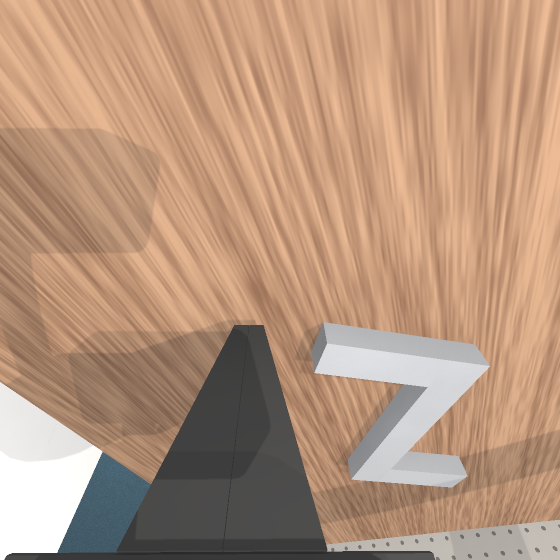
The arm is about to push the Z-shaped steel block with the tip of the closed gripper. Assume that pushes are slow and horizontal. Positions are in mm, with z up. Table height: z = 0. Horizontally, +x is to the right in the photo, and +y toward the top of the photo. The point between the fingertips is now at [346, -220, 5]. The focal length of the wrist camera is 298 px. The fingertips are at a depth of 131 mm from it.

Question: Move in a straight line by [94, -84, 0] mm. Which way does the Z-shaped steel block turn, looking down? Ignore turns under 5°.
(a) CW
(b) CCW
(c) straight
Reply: c

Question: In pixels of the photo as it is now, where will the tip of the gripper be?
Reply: [413, 430]

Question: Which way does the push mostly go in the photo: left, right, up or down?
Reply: right
